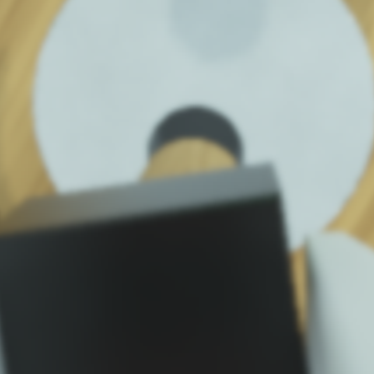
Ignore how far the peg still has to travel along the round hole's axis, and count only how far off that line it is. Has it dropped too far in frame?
Yes

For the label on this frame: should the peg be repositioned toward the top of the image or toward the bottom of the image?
Top

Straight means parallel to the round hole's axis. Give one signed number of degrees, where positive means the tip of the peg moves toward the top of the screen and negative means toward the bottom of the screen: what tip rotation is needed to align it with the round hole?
4

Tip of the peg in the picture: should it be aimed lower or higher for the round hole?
higher

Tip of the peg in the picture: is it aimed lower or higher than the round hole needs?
lower
